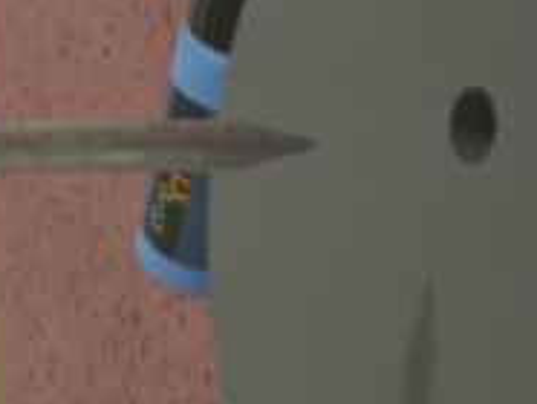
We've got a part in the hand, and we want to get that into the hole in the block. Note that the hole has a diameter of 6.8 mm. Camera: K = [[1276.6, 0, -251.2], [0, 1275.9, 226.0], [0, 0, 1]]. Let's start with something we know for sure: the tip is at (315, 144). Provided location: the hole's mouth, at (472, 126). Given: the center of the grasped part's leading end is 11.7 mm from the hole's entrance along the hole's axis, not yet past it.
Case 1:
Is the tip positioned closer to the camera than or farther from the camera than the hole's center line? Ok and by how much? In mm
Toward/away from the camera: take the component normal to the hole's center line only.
farther, 4.0 mm
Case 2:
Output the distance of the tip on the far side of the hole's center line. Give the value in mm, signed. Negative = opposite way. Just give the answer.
4.0
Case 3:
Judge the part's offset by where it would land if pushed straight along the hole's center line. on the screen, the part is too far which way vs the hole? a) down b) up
a
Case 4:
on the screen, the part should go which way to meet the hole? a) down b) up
b
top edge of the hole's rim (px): (472, 86)
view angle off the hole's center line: 59 deg
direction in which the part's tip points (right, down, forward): [1.00, -0.01, -0.01]
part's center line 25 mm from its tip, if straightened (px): (36, 151)
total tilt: 2 deg
